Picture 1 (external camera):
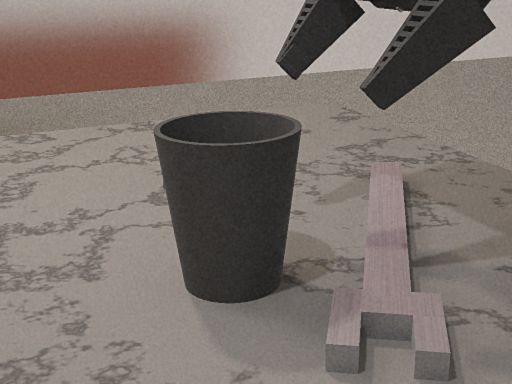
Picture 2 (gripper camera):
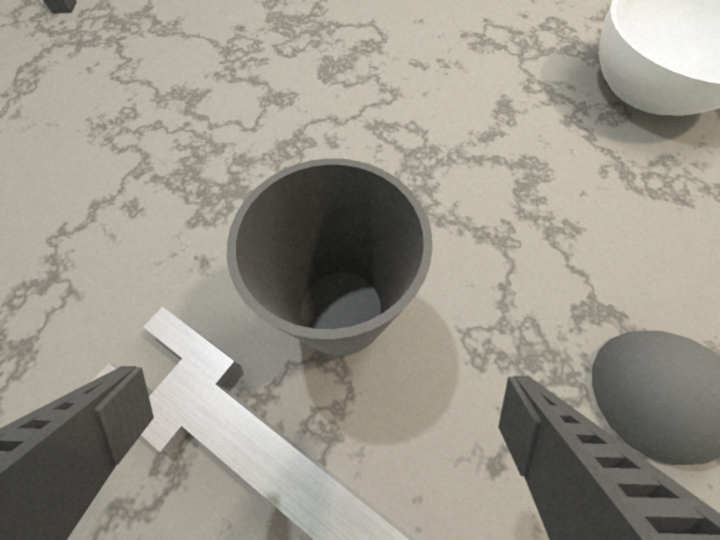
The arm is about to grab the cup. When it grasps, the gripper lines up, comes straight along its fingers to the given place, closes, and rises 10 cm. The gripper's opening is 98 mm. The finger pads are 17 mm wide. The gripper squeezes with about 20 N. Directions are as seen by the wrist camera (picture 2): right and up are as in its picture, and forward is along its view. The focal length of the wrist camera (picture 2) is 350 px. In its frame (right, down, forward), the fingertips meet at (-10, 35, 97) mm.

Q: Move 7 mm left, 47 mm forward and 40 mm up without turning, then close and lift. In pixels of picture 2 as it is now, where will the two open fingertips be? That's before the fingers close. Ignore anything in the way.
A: (200, 256) and (438, 261)

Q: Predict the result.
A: It's held firmly, and lifts cleanly.

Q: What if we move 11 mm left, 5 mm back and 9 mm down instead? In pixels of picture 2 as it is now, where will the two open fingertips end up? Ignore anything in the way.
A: (93, 434) and (467, 444)

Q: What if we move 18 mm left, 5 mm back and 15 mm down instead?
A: (70, 454) and (440, 464)

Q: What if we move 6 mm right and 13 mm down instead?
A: (170, 437) and (522, 446)

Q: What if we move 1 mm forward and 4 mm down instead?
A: (152, 404) and (500, 413)

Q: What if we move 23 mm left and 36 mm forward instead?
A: (145, 359) and (402, 366)

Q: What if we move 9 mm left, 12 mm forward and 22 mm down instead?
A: (144, 448) and (457, 457)

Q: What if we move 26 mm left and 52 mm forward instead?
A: (162, 349) and (392, 355)
